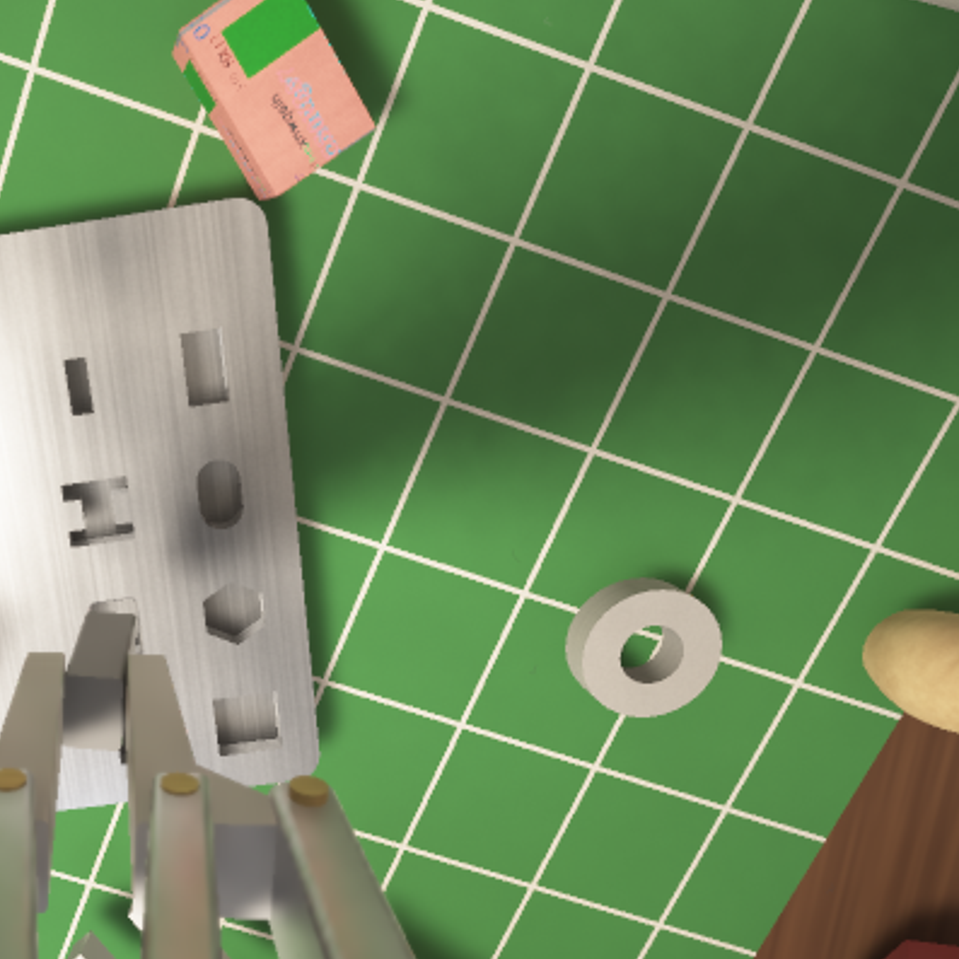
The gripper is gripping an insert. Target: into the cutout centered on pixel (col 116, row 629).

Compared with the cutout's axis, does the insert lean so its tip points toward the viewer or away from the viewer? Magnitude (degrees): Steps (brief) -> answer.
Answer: Tip at [110, 644]
20 mm back along its center line: [97, 692]
If it were straight, that would be at [110, 691]
The difference has a component of 1.0 px away from the viewer
At about 5.58 px/mm, that's 1.0 / 5.58 = 0.2 mm
Its back end leans asin(0.2 / 20) = 1° that way, so its tip points toward the viewer
Final answer: 1° toward
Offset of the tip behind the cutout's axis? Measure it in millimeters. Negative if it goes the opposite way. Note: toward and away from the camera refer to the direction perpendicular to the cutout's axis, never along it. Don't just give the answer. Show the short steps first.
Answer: Tip at [110, 644], cutout at [116, 629]
Gap along the axis ≈ 38.7 mm
Pushed straight in, it lands at [109, 577]
Its miss has a component of 51.7 px toward the viewer
Scale that way ≈ 4.22 px/mm
Offset = 51.7 / 4.22 = 12.3 mm
Final answer: -12.3
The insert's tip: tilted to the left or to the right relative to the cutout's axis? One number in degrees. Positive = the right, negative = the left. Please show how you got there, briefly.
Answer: Tip at [110, 644]
20 mm back along its center line: [97, 692]
If it were straight, that would be at [110, 691]
The difference has a component of 12.8 px to the left
At about 6.07 px/mm, that's 12.8 / 6.07 = 2.1 mm
Its back end leans asin(2.1 / 20) = 6° that way, so its tip points to the right
Final answer: 6
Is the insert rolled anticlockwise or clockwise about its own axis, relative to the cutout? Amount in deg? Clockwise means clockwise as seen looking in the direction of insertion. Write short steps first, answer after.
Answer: Across its tip, its midline runs from [84, 643] to [135, 646]
Matched to the cutout, that would run from [85, 647] to [135, 642]
So it's rolled about 10° clockwise
Final answer: 10° clockwise
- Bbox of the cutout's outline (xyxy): [89, 599, 142, 659]
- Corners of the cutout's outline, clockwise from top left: [89, 605], [134, 599], [142, 653], [98, 659]
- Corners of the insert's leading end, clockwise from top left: [85, 611], [136, 614], [134, 677], [84, 674]
